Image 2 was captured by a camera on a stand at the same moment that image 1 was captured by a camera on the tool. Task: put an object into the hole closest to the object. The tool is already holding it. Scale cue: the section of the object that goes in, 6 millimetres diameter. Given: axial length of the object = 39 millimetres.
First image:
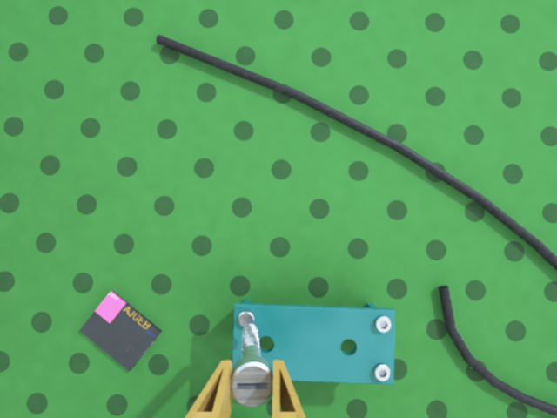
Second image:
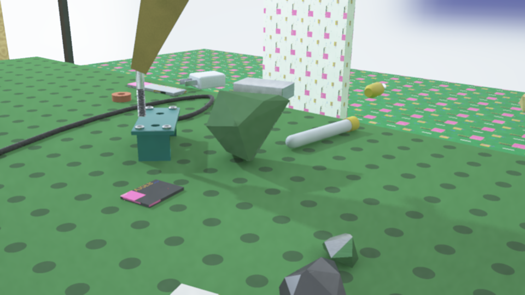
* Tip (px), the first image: (250, 331)
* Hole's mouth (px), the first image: (265, 344)
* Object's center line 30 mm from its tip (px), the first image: (251, 368)
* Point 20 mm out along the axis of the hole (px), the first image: (263, 368)
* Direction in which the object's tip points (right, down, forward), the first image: [-0.11, 0.05, 0.99]
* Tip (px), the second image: (142, 116)
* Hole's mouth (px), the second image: (155, 125)
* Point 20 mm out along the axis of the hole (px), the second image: (153, 99)
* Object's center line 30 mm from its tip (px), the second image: (139, 75)
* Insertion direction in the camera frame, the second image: [-0.01, 0.94, 0.33]
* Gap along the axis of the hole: 8.7 mm
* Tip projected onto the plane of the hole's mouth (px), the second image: (142, 127)
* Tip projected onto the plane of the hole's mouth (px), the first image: (252, 323)
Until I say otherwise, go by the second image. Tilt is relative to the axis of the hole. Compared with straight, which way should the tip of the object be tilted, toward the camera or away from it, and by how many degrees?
Away from the camera, 6°
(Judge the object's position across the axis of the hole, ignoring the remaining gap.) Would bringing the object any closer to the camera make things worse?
Yes
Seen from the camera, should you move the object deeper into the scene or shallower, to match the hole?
Deeper
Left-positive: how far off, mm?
9.1 mm
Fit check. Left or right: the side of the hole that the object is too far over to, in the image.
Left
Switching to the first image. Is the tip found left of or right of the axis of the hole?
Left
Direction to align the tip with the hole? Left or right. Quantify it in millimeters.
Right, 7.2 mm
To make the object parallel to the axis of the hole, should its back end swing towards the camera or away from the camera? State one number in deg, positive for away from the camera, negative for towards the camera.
1
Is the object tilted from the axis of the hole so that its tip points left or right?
Left
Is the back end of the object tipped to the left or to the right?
right
